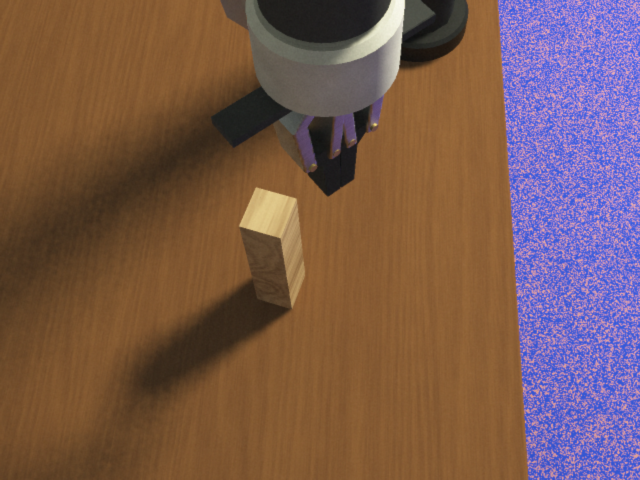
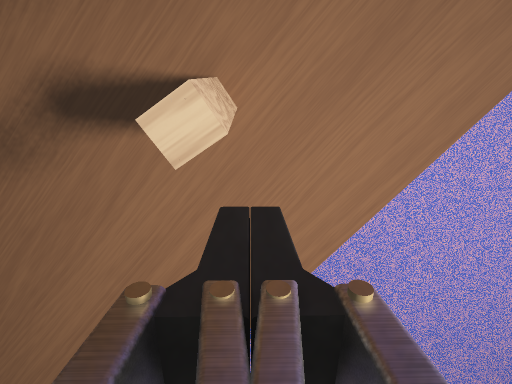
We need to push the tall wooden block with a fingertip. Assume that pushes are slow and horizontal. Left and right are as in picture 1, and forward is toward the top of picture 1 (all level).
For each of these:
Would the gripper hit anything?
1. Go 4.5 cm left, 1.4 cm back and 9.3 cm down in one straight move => Yes
